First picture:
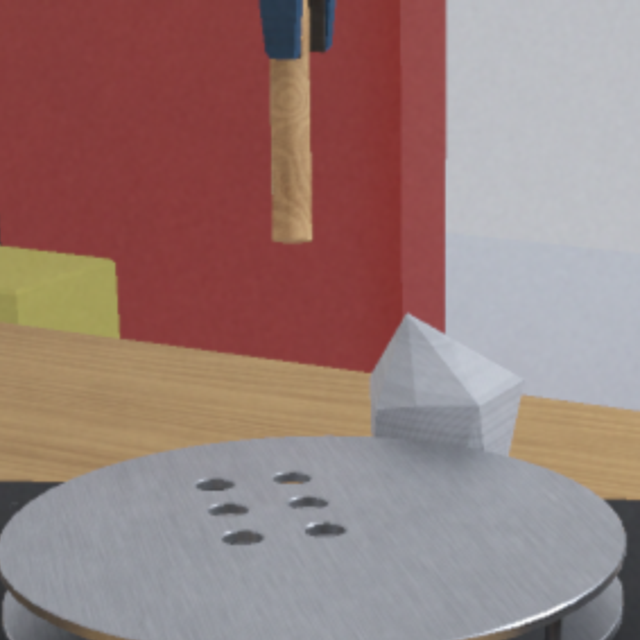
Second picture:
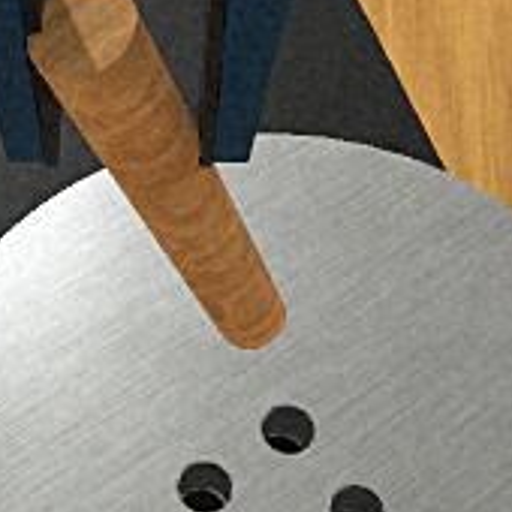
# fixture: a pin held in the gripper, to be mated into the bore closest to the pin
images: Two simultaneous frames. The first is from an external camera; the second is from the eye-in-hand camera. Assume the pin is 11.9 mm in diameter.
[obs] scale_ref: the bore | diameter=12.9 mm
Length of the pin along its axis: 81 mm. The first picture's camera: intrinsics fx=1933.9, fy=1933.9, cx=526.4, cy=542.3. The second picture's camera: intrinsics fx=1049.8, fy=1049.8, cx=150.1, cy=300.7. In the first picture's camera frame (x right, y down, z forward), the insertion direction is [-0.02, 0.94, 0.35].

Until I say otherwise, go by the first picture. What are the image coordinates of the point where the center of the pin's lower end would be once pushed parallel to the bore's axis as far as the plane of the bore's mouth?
(298, 505)
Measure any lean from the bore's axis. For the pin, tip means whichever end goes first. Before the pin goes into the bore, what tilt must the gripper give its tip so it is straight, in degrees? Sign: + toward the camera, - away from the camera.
-19°
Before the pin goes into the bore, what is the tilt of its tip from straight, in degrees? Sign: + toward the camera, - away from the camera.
+19°
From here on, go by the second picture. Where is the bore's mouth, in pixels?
(205, 486)
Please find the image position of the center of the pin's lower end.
(251, 316)
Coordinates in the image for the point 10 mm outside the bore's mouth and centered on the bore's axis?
(207, 471)
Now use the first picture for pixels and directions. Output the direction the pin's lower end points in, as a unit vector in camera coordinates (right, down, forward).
[0.01, 1.00, 0.04]
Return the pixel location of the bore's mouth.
(308, 502)
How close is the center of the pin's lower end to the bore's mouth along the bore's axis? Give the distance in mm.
86.0 mm
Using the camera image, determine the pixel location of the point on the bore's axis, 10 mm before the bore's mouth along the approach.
(307, 473)
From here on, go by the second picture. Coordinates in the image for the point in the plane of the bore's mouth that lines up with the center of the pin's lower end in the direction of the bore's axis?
(221, 492)
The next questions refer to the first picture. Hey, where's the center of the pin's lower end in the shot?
(292, 240)
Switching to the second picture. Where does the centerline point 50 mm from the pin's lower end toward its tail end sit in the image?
(168, 175)
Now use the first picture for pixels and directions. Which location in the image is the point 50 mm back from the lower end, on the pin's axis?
(289, 75)
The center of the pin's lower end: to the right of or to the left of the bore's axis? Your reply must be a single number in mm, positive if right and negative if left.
-3.0
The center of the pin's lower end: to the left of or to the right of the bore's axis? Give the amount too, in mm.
Left, 3.0 mm
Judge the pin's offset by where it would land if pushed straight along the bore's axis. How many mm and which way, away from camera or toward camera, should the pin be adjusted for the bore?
2.9 mm away from the camera.
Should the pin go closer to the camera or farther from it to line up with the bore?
Farther
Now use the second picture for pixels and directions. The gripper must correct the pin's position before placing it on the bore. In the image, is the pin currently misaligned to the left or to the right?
To the right
